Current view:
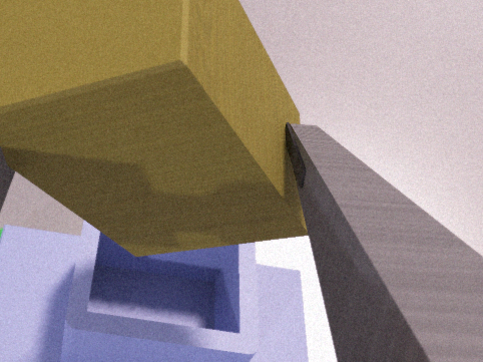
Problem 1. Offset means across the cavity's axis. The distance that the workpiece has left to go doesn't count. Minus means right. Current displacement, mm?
-5.8 mm
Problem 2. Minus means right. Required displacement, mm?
5.8 mm
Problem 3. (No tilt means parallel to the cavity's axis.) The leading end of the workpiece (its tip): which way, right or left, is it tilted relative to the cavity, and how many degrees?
Right, 30°
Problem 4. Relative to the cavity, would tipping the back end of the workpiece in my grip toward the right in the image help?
Yes
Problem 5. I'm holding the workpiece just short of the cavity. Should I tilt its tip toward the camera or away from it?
Toward the camera.
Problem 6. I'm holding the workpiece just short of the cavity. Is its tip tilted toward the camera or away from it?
Away from the camera.
